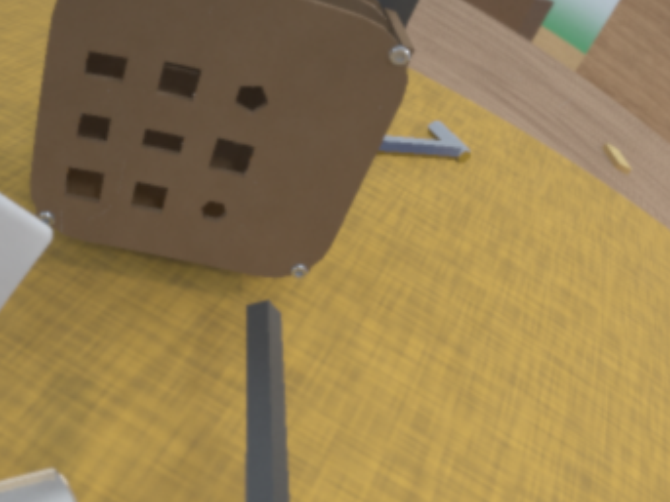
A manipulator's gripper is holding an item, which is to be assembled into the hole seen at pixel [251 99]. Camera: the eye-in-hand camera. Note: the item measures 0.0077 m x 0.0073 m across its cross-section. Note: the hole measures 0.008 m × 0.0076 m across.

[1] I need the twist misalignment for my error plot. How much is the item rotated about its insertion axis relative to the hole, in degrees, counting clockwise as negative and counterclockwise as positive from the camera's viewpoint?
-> 17°

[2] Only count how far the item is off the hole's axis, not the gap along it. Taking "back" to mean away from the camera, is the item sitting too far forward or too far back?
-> too far back

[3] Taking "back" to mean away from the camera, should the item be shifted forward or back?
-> forward

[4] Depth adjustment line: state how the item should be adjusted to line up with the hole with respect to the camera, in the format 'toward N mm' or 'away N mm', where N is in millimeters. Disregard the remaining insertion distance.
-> toward 30.5 mm

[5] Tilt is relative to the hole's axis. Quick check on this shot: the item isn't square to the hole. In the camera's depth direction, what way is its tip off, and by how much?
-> Away from the camera, 3°

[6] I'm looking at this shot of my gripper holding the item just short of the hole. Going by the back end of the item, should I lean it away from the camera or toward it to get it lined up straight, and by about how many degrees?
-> Away from the camera, 3°

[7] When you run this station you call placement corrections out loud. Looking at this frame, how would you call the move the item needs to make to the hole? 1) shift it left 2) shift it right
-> 1

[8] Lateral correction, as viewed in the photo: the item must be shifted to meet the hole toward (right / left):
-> Left

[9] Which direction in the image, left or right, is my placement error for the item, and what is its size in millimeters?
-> Right, 2.8 mm
